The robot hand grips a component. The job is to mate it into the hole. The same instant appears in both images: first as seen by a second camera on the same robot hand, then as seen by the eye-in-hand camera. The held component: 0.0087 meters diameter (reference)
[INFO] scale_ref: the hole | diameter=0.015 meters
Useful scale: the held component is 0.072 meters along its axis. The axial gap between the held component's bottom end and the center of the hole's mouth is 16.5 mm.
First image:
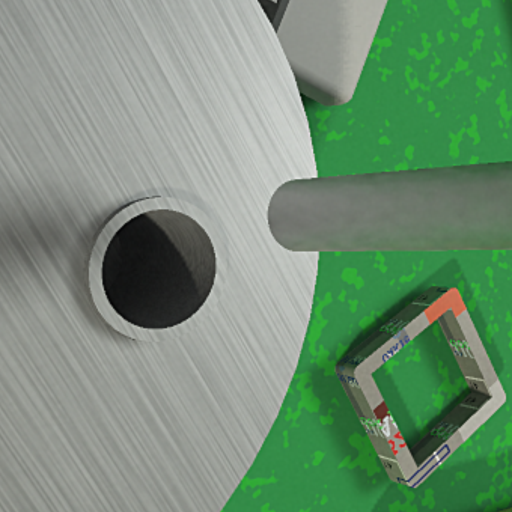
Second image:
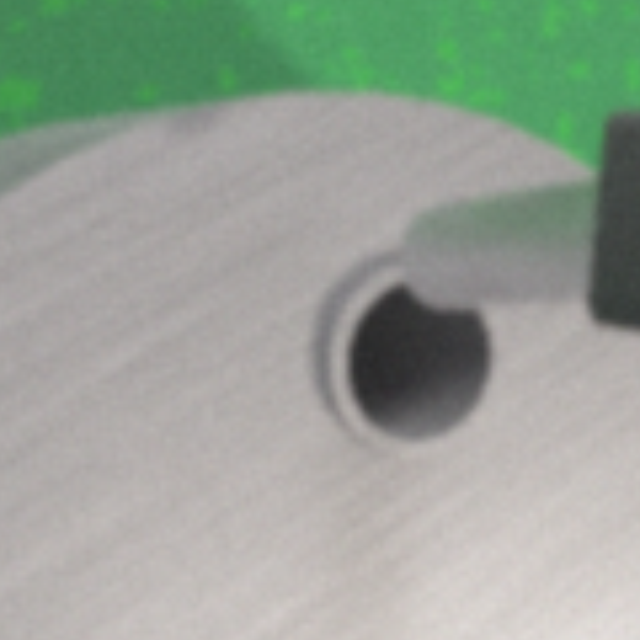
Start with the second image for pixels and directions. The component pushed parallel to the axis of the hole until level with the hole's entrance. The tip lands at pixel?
(357, 251)

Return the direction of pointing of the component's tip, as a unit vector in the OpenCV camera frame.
[-0.57, 0.10, 0.81]

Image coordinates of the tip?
(448, 256)

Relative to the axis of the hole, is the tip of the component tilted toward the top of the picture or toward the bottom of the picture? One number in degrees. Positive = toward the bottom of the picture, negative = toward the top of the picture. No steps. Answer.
4

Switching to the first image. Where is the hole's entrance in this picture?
(161, 269)

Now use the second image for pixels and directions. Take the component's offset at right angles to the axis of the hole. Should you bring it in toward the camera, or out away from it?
Out away from it

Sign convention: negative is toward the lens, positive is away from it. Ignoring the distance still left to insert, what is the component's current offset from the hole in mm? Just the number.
-7.6

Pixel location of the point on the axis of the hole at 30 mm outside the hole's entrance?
(607, 387)

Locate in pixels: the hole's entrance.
(421, 359)

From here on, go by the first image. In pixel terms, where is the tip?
(298, 215)

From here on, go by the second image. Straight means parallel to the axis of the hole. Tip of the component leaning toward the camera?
No

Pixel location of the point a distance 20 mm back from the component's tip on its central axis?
(575, 241)

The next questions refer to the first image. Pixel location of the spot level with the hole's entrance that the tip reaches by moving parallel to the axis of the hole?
(231, 212)

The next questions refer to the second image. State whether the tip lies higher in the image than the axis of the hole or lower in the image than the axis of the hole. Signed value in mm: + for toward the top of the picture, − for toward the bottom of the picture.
9.0

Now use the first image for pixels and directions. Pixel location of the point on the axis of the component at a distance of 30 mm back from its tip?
(473, 207)
